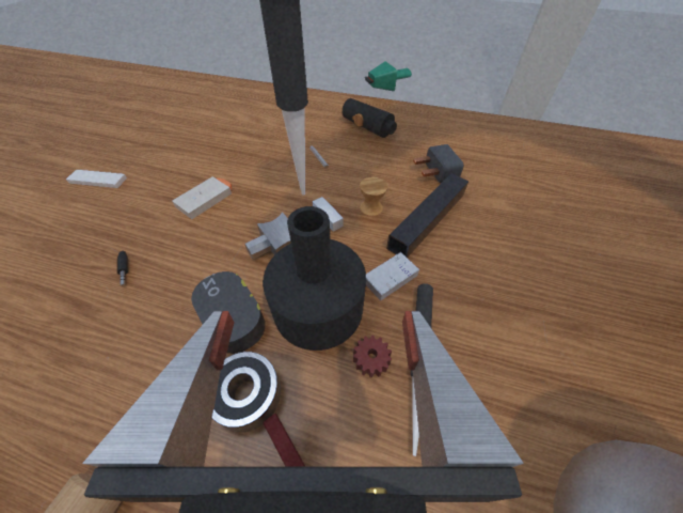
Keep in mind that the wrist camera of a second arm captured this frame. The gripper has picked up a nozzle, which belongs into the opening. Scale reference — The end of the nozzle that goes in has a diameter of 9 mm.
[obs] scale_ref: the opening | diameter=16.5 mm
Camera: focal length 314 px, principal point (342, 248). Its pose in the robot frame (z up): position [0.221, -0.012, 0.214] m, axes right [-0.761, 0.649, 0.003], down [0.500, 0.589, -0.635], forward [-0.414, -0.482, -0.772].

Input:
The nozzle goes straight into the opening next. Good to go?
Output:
Yes. It's lined up and straight, so slide it straight in.

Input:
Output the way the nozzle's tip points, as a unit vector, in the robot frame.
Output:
[0.00, 0.00, -1.00]

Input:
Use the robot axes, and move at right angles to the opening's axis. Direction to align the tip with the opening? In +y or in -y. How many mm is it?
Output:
1.1 mm -y

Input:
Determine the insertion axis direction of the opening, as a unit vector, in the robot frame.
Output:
[0.00, 0.00, -1.00]

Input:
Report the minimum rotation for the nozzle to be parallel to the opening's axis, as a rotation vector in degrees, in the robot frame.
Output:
[0, 0, 0]
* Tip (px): (303, 193)
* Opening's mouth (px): (308, 220)
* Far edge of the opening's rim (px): (307, 210)
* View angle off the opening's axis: 45 degrees

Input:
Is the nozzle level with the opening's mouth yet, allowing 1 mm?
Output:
No
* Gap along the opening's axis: 20.3 mm
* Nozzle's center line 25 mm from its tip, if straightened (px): (297, 147)
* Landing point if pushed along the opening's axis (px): (307, 223)
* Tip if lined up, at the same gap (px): (304, 191)
